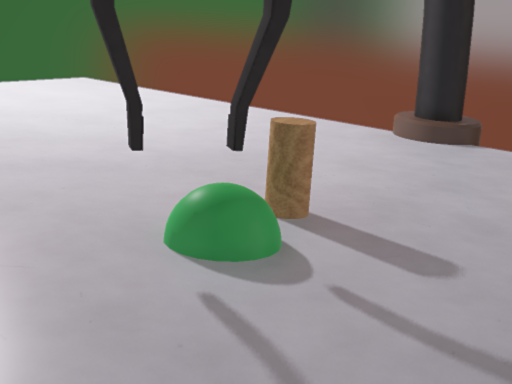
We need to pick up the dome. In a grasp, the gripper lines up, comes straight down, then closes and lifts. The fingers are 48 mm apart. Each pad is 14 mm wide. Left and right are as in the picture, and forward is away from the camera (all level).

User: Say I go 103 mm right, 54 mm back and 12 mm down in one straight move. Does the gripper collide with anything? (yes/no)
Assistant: no
